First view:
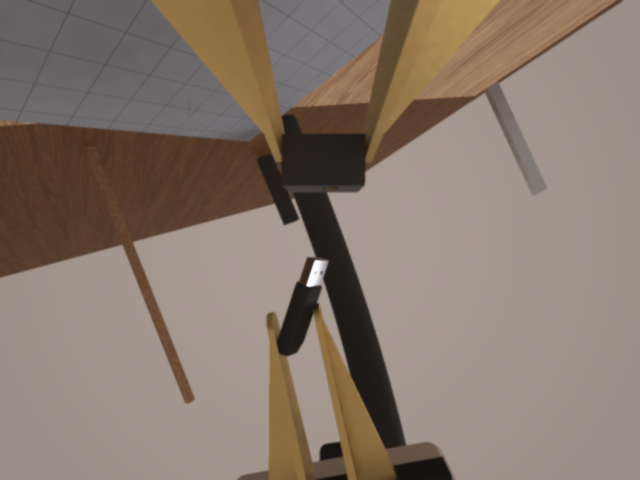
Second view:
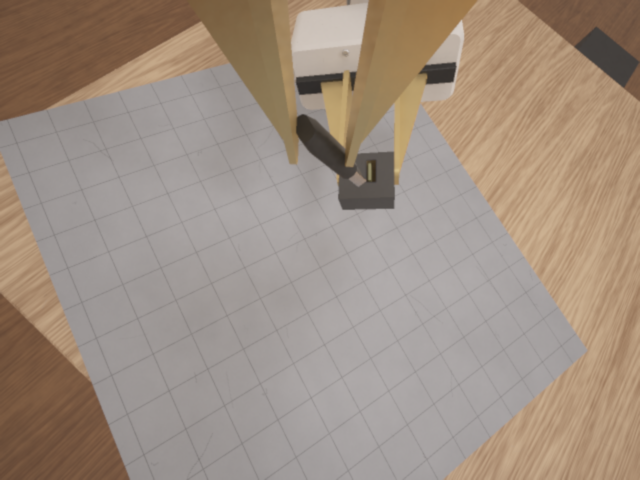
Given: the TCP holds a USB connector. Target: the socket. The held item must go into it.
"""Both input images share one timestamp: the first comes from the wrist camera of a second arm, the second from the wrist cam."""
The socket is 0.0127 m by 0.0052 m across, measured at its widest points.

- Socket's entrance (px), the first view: (330,188)
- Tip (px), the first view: (318,258)
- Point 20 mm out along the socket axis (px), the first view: (330,240)
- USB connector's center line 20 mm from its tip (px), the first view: (304,300)
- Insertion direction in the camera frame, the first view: [0.00, -1.00, -0.06]
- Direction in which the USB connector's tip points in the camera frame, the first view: [0.31, -0.94, -0.10]
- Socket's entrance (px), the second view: (371,171)
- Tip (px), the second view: (356,174)
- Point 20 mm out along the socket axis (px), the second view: (369,153)
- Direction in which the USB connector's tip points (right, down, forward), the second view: [0.49, 0.18, 0.85]
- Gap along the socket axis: 28.9 mm
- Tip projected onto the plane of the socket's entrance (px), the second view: (361,197)
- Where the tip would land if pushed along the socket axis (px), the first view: (318,192)
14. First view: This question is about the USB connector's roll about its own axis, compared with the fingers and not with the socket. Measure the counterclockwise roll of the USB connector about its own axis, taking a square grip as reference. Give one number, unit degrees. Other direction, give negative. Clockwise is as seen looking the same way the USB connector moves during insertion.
31
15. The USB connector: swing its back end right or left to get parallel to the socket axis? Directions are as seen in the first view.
Right
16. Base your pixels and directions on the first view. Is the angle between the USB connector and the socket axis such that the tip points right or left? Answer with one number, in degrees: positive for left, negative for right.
-18
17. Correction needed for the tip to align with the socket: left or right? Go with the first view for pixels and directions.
Right
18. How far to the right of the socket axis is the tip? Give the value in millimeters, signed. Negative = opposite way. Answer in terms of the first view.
-5.0
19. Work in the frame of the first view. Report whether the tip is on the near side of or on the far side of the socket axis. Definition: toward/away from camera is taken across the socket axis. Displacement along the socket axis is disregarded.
Far side
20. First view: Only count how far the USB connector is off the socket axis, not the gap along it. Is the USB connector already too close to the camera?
No
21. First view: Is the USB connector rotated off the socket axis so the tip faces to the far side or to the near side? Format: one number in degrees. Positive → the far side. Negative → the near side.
-3
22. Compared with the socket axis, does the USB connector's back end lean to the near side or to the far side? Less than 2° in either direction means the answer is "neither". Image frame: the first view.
Far side
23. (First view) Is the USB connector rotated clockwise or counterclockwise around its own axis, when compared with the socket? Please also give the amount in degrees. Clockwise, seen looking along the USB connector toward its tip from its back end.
30° counterclockwise
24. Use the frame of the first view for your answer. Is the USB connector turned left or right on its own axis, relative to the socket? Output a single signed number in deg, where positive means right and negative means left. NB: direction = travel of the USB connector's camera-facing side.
-30
